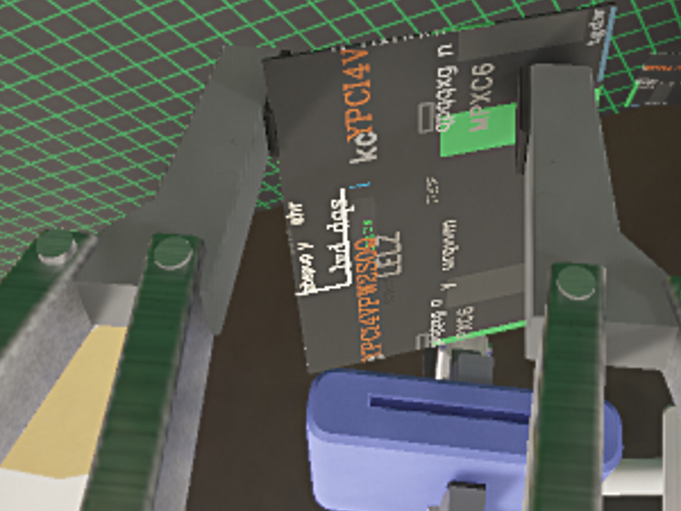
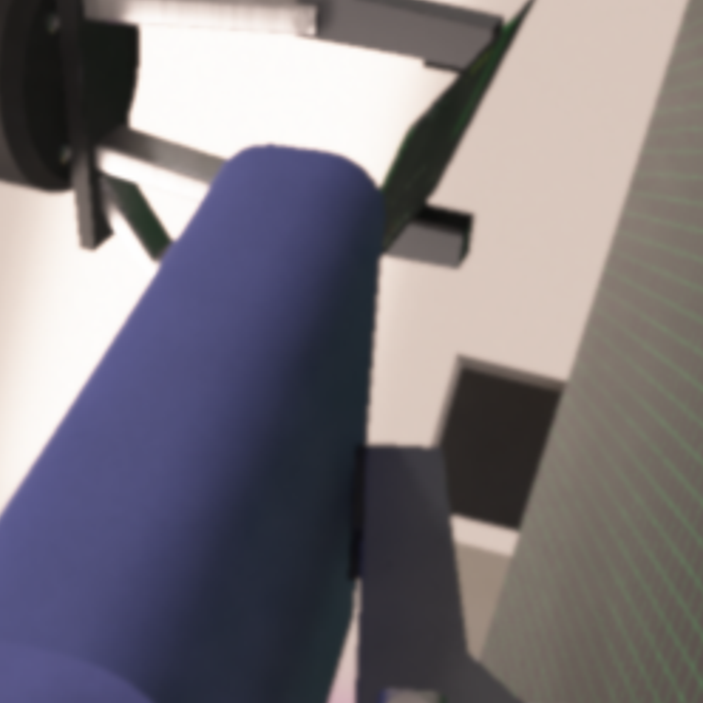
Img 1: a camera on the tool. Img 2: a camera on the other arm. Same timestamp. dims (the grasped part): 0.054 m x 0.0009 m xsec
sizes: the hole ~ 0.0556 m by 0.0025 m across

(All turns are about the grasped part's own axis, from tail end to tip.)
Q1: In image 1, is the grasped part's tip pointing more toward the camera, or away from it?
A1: Away
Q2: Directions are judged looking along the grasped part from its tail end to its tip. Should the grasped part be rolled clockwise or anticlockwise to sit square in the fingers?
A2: Clockwise
